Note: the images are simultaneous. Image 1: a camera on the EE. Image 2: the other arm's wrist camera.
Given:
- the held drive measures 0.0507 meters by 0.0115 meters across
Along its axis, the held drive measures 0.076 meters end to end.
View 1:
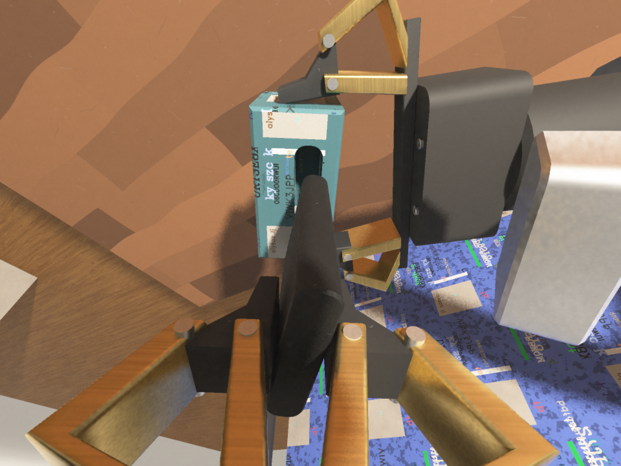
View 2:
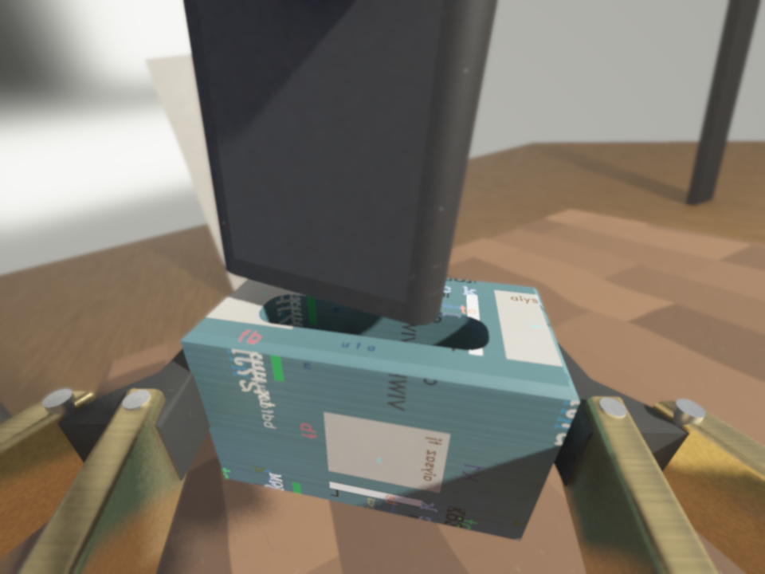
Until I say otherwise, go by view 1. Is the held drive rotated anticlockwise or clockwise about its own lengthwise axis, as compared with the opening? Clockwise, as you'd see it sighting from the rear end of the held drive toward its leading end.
clockwise
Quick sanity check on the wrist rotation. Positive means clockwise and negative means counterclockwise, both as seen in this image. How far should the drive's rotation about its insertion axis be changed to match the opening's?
-11°
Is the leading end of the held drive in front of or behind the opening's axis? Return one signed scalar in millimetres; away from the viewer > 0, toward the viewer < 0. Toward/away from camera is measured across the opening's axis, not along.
10.0
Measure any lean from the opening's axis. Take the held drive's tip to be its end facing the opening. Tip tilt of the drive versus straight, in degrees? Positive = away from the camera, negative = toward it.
+3°
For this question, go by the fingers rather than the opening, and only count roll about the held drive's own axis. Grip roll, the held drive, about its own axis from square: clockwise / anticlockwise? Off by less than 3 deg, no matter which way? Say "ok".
clockwise
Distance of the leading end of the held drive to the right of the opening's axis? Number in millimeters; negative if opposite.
-0.8
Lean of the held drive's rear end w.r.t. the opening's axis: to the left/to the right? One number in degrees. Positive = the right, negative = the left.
-1
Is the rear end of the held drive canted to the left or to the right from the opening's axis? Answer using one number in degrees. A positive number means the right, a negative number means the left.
-1
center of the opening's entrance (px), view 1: (306, 199)
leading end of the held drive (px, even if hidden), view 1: (304, 224)
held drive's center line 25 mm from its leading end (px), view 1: (303, 253)
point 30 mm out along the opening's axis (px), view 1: (306, 233)
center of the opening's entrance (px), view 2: (370, 319)
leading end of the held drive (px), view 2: (327, 287)
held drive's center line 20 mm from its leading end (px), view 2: (326, 198)
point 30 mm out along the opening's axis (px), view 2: (371, 185)
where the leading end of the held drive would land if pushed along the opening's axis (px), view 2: (328, 312)
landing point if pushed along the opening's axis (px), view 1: (304, 217)
